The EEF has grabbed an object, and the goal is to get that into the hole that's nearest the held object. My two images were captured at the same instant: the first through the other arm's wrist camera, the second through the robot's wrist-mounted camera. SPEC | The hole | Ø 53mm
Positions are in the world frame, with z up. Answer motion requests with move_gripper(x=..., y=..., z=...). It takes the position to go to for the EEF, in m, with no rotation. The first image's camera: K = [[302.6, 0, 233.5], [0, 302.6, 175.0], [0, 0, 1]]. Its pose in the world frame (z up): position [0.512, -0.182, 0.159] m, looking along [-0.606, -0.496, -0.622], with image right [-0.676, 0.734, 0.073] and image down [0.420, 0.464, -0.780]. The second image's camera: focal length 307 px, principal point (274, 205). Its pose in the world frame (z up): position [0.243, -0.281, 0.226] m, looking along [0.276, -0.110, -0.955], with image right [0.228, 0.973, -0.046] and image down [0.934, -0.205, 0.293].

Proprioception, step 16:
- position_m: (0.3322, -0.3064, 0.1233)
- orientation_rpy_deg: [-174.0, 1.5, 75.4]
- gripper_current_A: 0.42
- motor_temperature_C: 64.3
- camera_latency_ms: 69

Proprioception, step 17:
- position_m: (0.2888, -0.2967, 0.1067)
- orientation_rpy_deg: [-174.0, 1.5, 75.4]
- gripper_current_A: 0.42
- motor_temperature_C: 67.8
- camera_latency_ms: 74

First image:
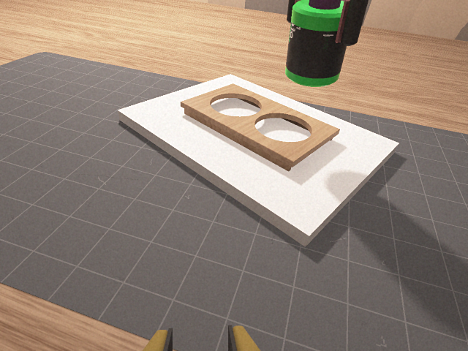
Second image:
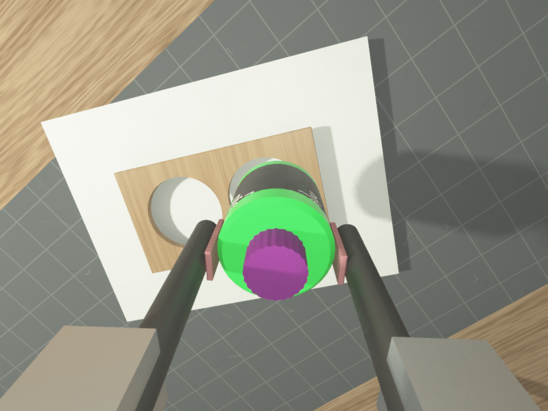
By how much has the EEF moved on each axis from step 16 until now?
(-0.0434, 0.0097, -0.0166)
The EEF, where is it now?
(0.2888, -0.2967, 0.1067)
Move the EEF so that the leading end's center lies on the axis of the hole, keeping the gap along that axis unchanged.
move_gripper(x=0.2977, y=-0.3081, z=0.1067)
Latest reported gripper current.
0.42 A
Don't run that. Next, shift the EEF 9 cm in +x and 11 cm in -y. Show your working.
Now at (0.2888, -0.2967, 0.1067)
Move by (0.0900, -0.1100, 0.0000)
x: 0.2888 + 0.0900 = 0.3788
y: -0.2967 - 0.1100 = -0.4067
z: 0.1067 + 0.0000 = 0.1067
So: move_gripper(x=0.3788, y=-0.4067, z=0.1067)
